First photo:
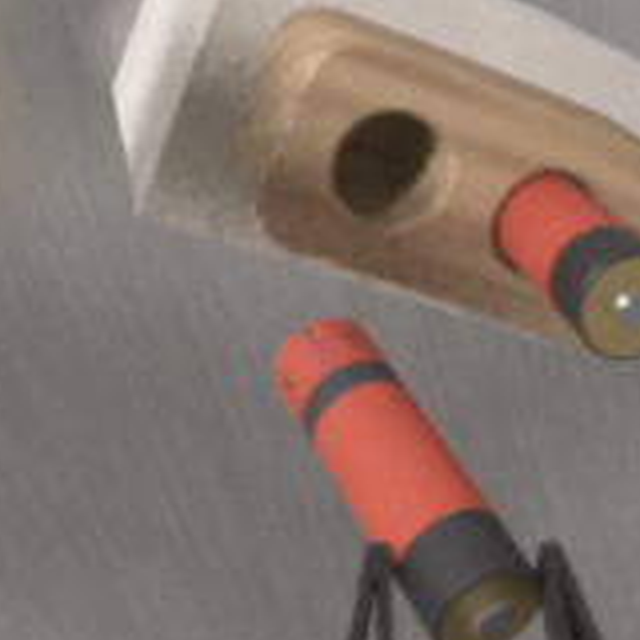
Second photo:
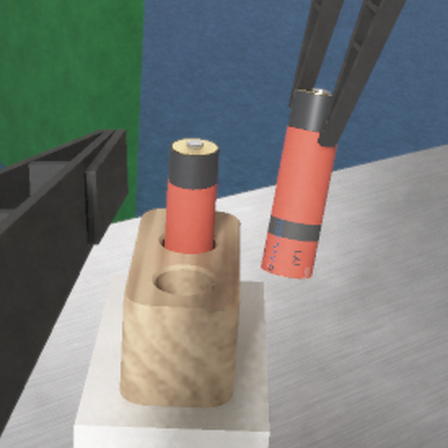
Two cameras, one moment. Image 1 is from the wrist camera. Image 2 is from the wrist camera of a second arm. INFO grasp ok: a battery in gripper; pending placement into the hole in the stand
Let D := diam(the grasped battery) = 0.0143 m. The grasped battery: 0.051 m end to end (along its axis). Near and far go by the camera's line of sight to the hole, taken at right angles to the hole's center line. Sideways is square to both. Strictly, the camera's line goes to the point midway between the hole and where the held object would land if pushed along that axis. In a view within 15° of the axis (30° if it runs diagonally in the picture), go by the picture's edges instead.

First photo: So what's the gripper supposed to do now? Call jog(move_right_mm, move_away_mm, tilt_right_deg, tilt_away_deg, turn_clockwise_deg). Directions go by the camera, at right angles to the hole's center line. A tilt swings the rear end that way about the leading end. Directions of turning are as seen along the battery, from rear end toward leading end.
jog(21.6, -16.9, -4, -17, 0)
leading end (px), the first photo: (321, 360)
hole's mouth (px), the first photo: (393, 171)
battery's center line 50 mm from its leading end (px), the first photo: (490, 616)
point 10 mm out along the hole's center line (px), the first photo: (411, 193)
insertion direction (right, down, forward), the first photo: [-0.18, -0.56, 0.80]
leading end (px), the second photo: (286, 272)
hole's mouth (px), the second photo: (184, 279)
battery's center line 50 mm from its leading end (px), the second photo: (320, 93)
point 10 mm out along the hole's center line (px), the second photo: (186, 246)
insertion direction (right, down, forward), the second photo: [-0.09, 0.95, 0.28]
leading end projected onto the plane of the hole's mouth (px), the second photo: (284, 284)
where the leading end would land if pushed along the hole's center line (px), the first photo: (316, 349)
